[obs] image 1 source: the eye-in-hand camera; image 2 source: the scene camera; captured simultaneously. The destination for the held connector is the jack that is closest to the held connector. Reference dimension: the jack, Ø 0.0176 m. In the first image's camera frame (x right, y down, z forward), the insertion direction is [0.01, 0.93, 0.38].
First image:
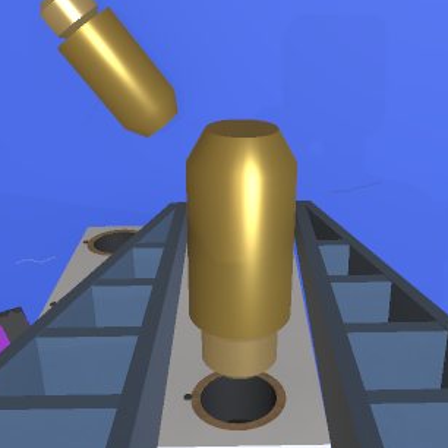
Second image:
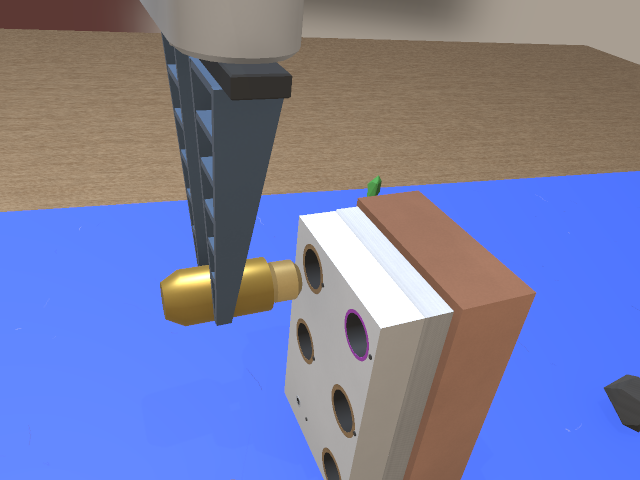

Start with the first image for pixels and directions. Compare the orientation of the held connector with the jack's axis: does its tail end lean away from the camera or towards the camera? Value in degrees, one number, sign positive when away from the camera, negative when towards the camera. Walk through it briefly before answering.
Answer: Tip at [239, 363]
50 mm back along its center line: [241, 156]
If it were straight, that would be at [235, 157]
The difference has a component of 0.5 px away from the camera
At about 1.49 px/mm, that's 0.5 / 1.49 = 0.3 mm
Its tail end leans asin(0.3 / 50) = 0° that way
Answer: 0
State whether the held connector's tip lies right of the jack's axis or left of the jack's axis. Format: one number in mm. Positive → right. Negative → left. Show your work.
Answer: Tip at [239, 363], jack at [238, 397]
Gap along the axis ≈ 6.6 mm
Pushed straight in, it lands at [239, 386]
Its miss has a component of 1.4 px right
Scale that way ≈ 4.29 px/mm
Offset = 1.4 / 4.29 = 0.3 mm
Answer: 0.3
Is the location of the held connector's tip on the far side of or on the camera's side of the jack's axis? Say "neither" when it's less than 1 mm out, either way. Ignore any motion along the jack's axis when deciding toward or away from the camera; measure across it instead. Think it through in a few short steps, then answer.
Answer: The first image: tip at [239, 363], jack at [238, 397]
The second image: tip at [297, 278], jack at [312, 269]
Let g be the gap along the axis, d the offset away from the first image's camera, and s the offset to the right in the first image
s ≈ 0.3 mm
In the first image it looks 7.5 mm out along the axis: 0.78 g + 0.63 d = 7.5
In the second image it looks 2.8 mm across the axis (down is positive): 0.78 d - 0.62 s = 2.8
Solving: g = 6.5 mm, d = 3.8 mm
Answer: far side
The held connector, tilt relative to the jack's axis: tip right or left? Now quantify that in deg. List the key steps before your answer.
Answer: Tip at [239, 363]
50 mm back along its center line: [241, 156]
If it were straight, that would be at [235, 157]
The difference has a component of 6.1 px right
At about 4.95 px/mm, that's 6.1 / 4.95 = 1.2 mm
Its tail end leans asin(1.2 / 50) = 1° that way, so its tip points left
Answer: left, 1°
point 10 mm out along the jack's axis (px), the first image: [237, 360]
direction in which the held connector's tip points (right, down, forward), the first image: [-0.01, 0.93, 0.37]
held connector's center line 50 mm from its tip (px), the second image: [178, 298]
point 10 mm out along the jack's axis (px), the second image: [290, 272]
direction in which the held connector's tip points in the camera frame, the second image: [0.93, -0.13, 0.35]
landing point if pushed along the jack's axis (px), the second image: [311, 275]
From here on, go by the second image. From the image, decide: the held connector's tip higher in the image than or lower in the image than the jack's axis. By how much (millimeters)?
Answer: lower, 2.8 mm
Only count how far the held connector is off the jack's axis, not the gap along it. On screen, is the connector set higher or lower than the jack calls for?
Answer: lower
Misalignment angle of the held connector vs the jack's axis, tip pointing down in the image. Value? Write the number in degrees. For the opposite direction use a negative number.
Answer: 1
